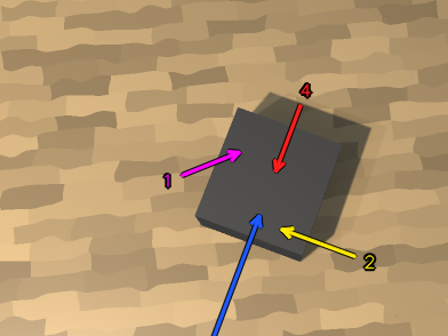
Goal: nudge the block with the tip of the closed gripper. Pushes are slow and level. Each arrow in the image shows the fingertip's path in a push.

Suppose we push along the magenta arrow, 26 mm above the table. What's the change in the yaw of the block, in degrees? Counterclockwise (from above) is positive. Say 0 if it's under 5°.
-19
